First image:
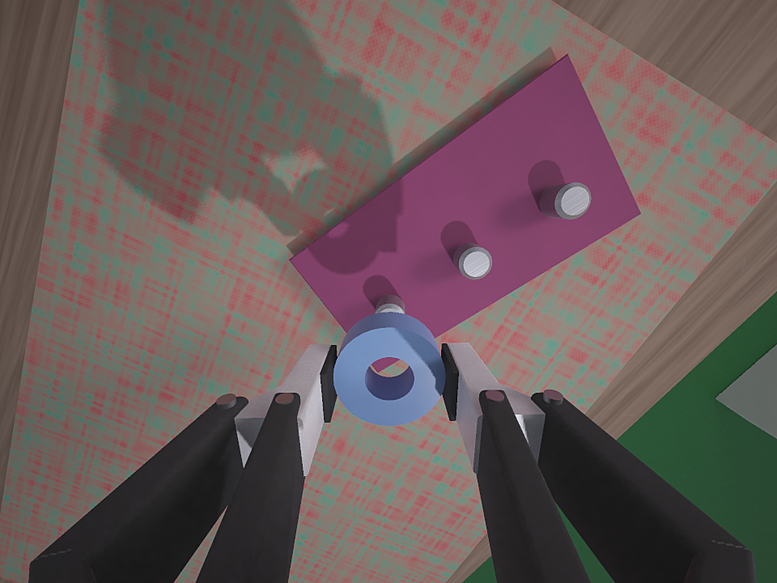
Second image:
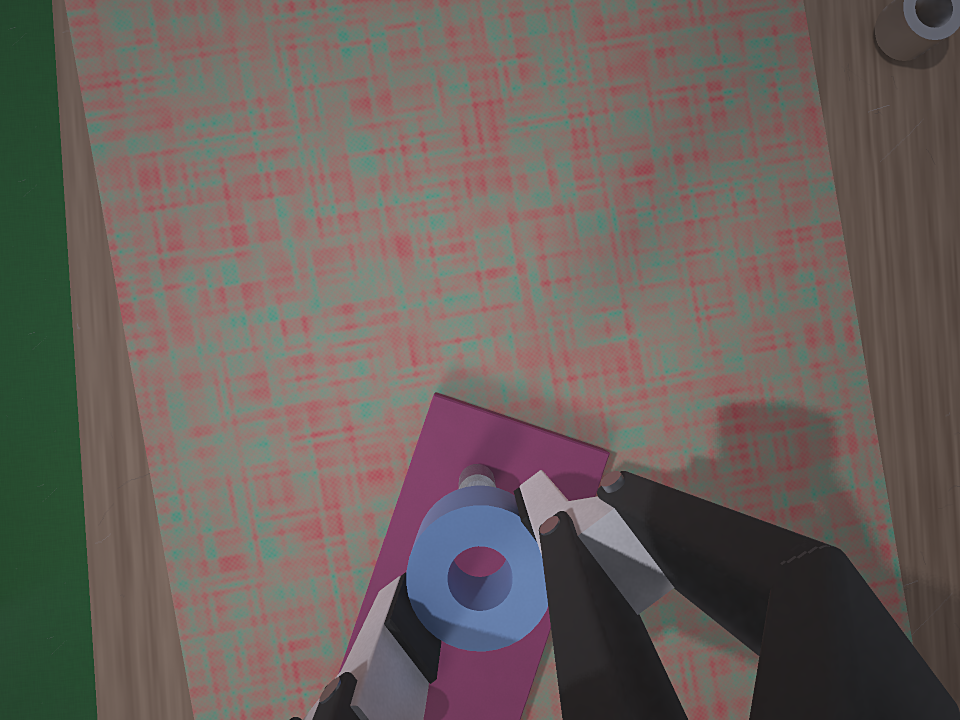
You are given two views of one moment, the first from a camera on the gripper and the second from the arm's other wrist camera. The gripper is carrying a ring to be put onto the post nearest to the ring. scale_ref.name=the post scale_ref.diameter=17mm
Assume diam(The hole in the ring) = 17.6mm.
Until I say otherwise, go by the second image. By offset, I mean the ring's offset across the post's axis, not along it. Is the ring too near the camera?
No

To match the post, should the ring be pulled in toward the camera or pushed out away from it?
Pulled in

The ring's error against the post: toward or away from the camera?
Away
